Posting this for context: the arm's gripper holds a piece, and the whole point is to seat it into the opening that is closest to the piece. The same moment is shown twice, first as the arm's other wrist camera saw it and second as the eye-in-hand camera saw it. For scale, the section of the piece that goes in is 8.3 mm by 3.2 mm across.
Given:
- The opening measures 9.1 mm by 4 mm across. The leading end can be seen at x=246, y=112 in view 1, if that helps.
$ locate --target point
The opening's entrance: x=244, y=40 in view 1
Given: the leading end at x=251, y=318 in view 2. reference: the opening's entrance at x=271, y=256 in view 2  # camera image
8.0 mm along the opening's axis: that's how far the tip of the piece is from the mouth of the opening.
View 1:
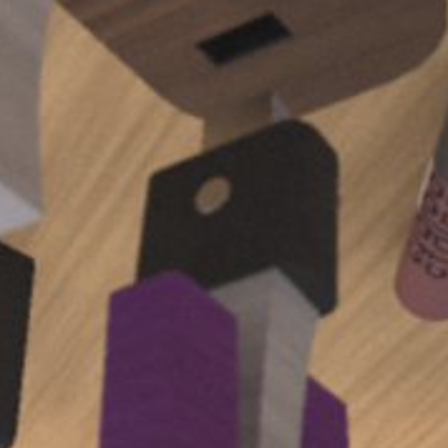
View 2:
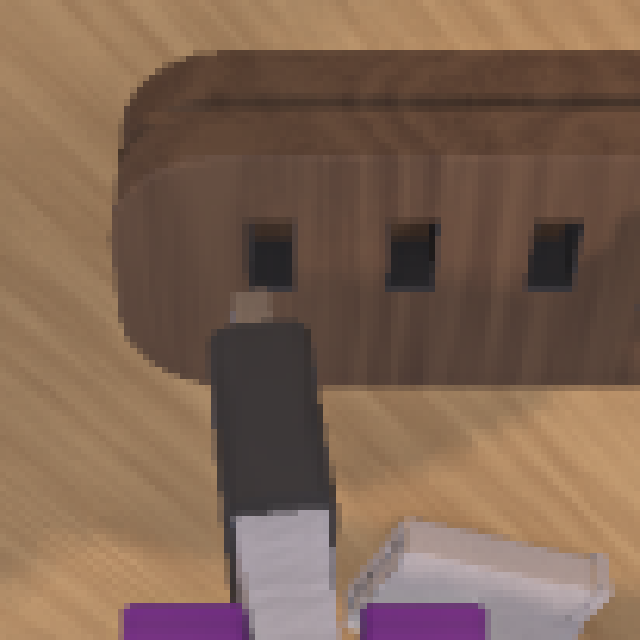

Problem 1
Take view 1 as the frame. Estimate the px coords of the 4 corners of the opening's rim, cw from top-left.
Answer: x=197, y=45, x=270, y=14, x=291, y=35, x=218, y=65

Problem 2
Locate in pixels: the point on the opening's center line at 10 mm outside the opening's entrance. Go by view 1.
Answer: x=244, y=117

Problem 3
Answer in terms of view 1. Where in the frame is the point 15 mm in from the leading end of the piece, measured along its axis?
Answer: x=238, y=229

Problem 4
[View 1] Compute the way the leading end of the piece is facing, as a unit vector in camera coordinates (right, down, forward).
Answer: [0.06, -0.63, 0.77]

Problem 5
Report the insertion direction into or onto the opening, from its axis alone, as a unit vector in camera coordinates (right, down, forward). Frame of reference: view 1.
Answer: [0.00, -0.71, 0.70]

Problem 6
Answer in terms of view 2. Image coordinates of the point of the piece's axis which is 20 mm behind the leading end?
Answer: x=276, y=511

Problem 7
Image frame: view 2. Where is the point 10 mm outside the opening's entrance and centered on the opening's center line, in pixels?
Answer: x=269, y=341

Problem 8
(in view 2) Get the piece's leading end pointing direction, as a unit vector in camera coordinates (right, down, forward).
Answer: [-0.12, -0.71, 0.69]

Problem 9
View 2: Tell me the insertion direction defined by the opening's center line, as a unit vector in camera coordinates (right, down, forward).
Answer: [0.00, -0.71, 0.70]

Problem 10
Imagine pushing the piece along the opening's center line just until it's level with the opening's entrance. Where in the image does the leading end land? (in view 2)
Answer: x=253, y=251

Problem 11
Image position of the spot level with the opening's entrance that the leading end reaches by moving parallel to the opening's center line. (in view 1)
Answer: x=246, y=51

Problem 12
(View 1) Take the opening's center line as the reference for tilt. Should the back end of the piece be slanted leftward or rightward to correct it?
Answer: It should be slanted rightward.

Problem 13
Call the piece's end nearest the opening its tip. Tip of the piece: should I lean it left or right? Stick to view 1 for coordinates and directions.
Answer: Left.

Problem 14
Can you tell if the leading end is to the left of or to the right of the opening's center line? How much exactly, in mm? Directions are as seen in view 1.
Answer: 0.2 mm right

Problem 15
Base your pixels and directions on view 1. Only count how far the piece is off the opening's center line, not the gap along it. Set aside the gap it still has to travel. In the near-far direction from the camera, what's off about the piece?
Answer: It's too far from the camera.

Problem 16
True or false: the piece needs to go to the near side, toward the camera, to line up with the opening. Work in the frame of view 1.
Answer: True

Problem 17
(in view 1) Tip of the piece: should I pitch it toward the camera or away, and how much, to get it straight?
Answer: Toward, 6°

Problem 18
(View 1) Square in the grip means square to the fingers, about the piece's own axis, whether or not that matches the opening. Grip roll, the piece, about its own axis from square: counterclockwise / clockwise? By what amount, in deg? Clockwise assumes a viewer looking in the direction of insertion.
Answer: 0°

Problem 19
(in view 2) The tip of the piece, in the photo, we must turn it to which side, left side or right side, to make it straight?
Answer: right

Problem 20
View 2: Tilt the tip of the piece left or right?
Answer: Right

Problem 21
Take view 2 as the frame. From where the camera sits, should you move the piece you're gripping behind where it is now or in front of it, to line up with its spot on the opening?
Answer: Behind

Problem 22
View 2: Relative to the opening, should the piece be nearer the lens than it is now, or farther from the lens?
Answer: Farther
